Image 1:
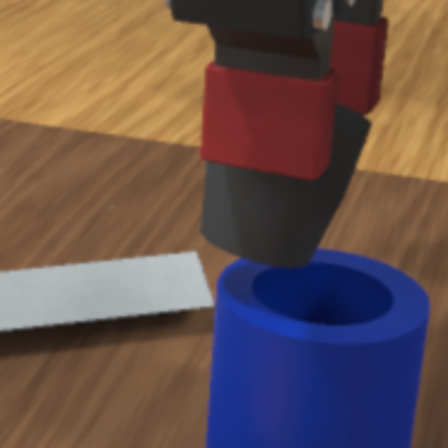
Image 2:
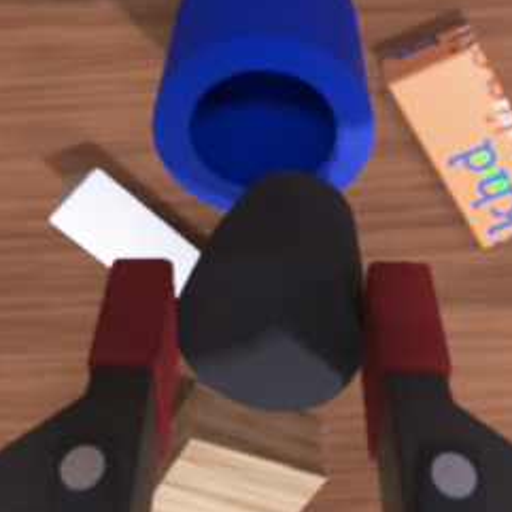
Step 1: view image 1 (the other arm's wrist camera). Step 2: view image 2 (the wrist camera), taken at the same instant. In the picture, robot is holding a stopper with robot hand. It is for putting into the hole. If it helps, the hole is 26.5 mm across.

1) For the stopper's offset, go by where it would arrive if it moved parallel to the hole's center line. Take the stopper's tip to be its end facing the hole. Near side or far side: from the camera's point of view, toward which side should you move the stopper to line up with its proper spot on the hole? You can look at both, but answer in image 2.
Near side

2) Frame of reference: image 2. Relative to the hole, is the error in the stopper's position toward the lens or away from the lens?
Away from the lens

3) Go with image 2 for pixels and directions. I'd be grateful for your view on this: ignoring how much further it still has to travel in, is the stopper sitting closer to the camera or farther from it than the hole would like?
farther

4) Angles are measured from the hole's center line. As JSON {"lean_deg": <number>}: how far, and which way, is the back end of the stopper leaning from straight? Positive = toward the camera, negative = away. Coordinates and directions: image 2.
{"lean_deg": 9}

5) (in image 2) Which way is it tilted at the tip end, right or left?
right

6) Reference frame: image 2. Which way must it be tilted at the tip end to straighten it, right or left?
left

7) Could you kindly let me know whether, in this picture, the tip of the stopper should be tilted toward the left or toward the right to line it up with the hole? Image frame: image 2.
The tip should be tilted toward the left.

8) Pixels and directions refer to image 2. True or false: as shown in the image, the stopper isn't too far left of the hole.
True

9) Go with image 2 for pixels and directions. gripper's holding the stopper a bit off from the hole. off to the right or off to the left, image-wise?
to the right

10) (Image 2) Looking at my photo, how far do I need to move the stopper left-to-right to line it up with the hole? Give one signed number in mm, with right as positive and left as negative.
-6 mm
